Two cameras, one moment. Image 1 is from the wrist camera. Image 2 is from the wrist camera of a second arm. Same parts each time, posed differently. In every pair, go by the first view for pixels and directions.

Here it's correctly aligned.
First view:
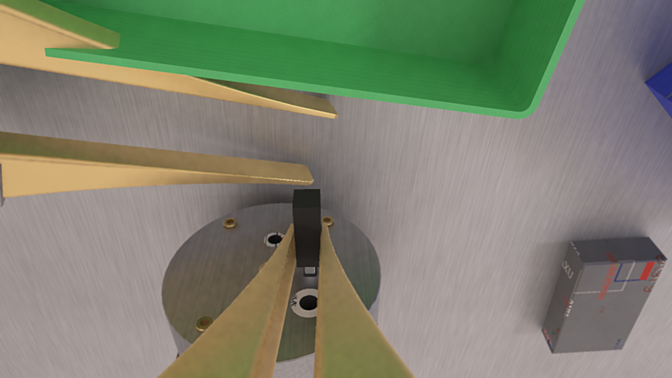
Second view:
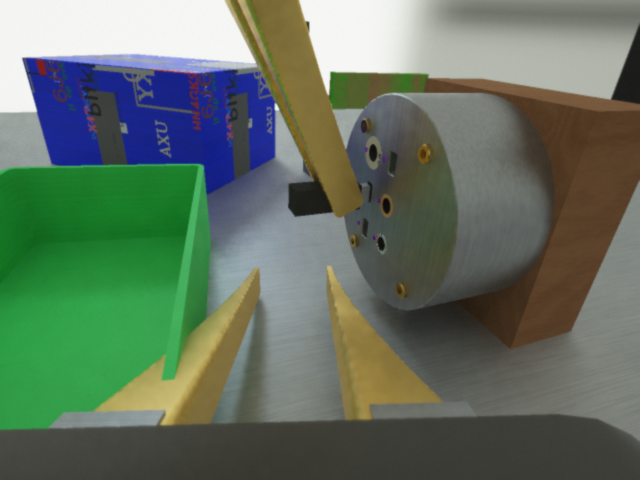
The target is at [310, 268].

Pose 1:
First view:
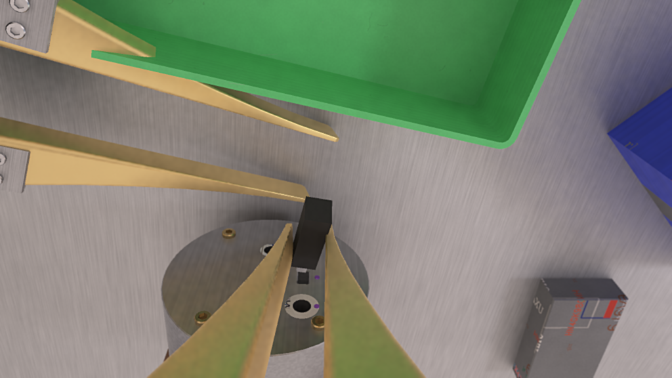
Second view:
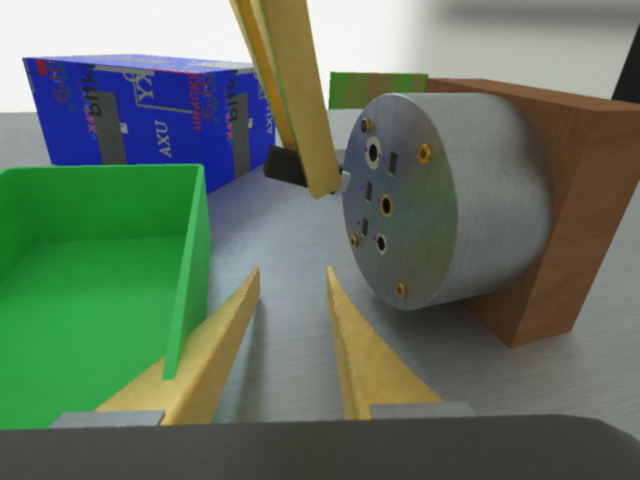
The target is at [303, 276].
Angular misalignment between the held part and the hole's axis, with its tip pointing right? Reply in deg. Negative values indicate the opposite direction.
-8
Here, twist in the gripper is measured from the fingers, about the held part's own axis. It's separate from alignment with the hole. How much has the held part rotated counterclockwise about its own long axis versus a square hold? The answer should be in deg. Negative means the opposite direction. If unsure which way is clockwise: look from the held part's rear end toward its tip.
-2
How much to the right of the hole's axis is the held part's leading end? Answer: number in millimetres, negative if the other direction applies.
-1
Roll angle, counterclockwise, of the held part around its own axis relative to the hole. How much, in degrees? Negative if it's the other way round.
1
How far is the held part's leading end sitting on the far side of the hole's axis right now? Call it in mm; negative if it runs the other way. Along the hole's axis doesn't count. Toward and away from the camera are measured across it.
-6
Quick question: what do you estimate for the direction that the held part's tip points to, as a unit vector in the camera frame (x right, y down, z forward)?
[-0.24, 0.67, 0.71]

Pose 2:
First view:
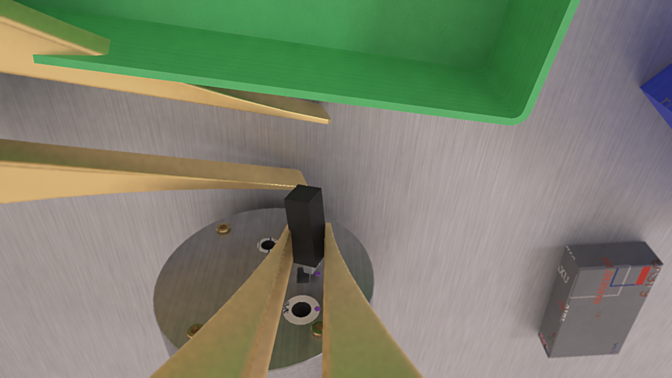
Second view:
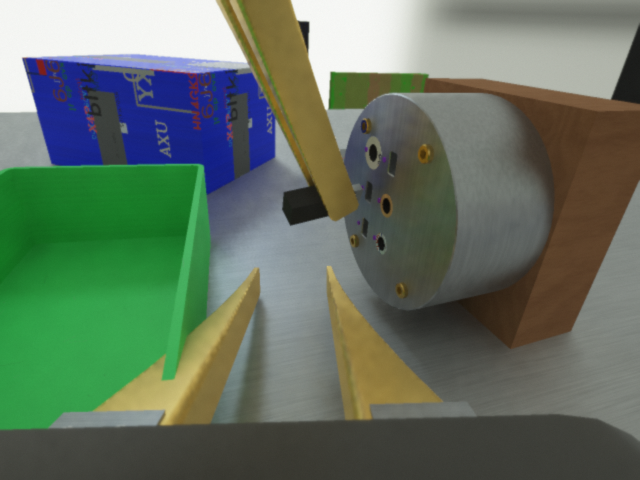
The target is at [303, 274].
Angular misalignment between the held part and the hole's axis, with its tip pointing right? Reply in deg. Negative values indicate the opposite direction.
3
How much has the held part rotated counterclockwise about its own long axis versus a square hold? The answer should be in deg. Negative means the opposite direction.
-25
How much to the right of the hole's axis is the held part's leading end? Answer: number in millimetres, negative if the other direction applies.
4
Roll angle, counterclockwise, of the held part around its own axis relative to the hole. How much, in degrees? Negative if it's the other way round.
-25
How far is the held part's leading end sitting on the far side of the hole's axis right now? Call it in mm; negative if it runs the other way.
1
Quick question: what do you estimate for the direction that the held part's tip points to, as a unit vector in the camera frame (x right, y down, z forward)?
[0.06, 0.86, 0.51]

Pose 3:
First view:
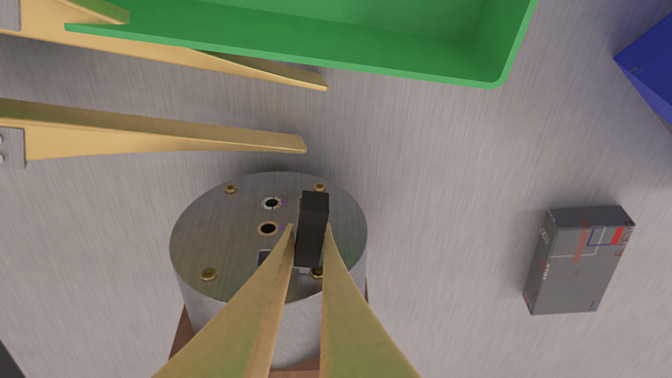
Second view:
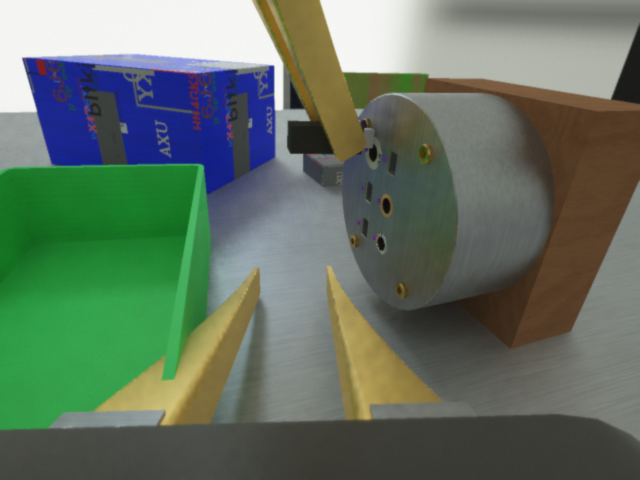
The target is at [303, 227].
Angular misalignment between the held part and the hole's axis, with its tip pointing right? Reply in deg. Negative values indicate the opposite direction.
-9
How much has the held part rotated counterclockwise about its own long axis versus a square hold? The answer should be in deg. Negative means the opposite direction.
0
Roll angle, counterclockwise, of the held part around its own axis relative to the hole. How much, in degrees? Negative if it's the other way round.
0
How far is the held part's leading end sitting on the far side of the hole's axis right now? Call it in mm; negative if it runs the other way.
-22
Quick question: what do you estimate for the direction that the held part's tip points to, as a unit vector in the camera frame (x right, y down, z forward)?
[-0.16, 0.77, 0.62]

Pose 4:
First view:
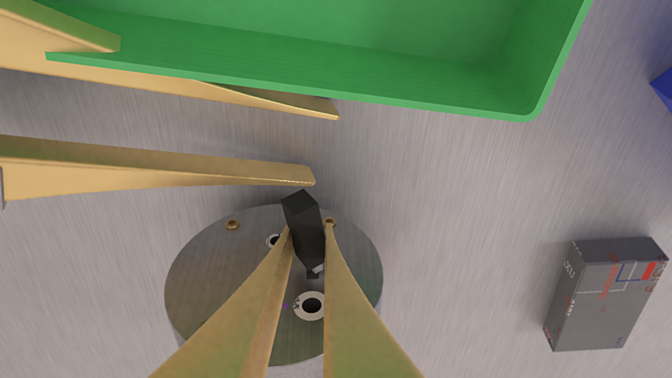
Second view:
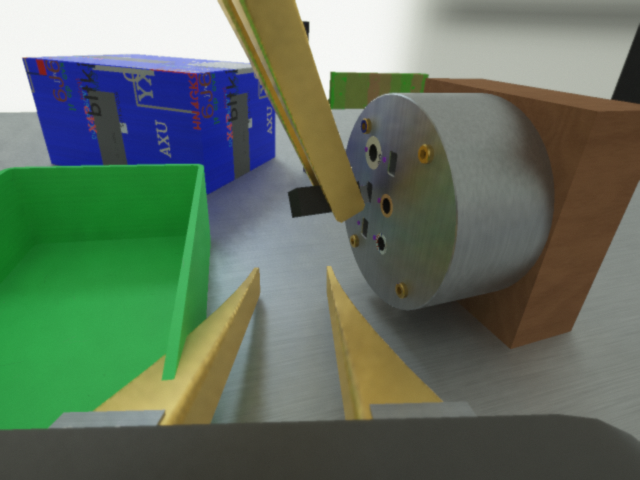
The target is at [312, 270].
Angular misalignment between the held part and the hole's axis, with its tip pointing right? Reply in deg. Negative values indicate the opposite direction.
8
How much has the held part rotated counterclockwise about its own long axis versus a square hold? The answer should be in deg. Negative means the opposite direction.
30
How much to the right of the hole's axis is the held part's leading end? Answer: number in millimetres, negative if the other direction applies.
1
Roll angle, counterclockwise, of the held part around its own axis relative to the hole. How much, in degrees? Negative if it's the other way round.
30
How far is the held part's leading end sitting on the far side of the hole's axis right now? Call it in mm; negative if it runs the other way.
1
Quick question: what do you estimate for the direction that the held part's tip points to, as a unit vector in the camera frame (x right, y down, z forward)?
[0.13, 0.76, 0.63]
